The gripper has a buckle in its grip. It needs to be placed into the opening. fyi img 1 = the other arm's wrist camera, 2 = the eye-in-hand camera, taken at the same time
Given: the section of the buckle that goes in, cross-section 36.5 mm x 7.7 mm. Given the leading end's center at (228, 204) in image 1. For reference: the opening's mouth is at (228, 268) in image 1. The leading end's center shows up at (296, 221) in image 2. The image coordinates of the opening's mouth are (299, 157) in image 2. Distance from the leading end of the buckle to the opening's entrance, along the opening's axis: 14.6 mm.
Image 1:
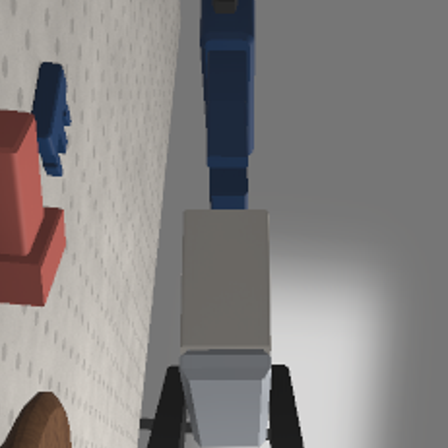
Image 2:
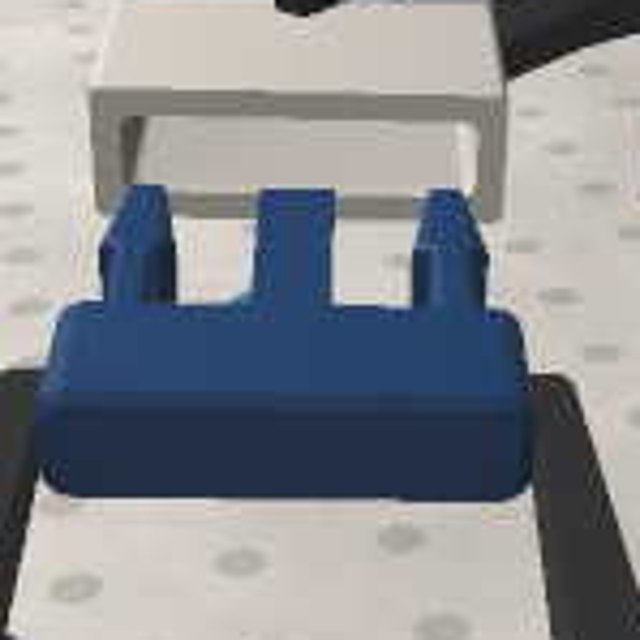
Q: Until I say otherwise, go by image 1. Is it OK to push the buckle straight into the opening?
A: Yes. It's lined up and straight, so slide it straight in.
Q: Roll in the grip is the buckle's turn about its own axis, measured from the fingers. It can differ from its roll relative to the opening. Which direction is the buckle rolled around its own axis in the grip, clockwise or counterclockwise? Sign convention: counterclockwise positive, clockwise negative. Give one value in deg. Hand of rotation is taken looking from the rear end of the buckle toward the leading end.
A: 0
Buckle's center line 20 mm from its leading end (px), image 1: (229, 122)
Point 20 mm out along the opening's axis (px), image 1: (228, 181)
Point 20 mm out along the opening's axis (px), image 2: (295, 247)
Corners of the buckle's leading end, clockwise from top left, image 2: (128, 183), (464, 189), (460, 258), (132, 252)
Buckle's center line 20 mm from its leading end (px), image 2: (292, 325)
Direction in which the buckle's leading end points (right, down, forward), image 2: [-0.03, -0.54, 0.84]
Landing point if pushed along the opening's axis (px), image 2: (299, 157)
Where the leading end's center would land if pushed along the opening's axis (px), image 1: (228, 268)
